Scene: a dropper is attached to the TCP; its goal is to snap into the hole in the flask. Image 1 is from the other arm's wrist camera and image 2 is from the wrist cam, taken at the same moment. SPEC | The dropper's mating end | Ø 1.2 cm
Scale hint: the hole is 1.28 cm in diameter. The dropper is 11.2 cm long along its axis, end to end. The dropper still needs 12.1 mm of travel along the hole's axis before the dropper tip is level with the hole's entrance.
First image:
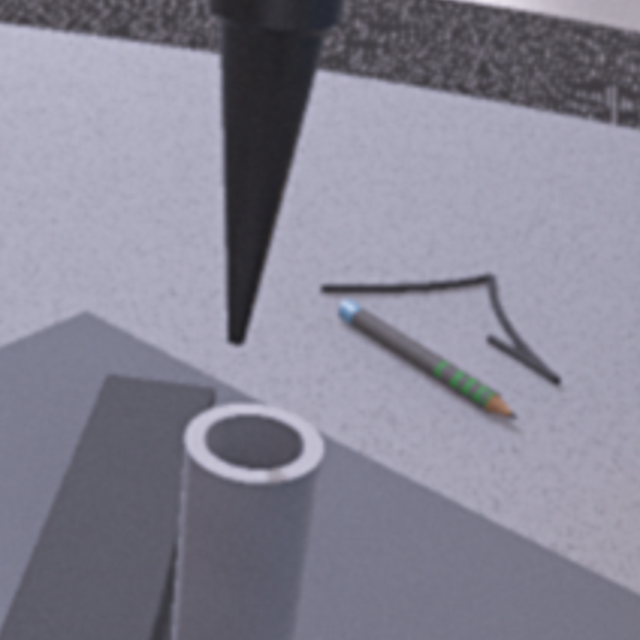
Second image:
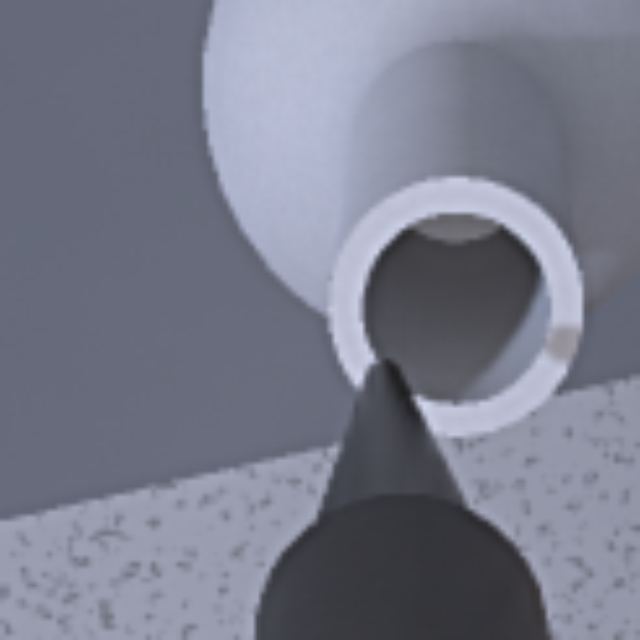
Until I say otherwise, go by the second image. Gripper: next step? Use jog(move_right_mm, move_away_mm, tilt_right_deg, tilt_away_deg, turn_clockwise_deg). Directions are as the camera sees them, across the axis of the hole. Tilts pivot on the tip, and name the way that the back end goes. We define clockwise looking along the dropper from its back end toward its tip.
jog(4.6, -0.8, -2, 0, 0)

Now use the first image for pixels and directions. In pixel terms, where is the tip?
(236,341)

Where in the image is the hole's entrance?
(254,441)

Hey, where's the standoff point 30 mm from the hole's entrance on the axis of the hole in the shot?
(277,219)

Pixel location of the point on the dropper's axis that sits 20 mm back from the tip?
(254,191)

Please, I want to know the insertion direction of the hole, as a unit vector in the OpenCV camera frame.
[-0.06, 0.89, 0.46]

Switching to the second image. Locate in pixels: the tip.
(383,377)

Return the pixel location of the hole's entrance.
(456,310)

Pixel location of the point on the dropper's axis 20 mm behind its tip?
(391,489)

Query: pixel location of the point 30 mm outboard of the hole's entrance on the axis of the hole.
(457,465)

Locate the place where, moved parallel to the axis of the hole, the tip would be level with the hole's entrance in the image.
(387,319)

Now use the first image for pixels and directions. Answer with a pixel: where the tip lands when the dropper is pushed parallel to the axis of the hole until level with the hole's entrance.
(228,424)
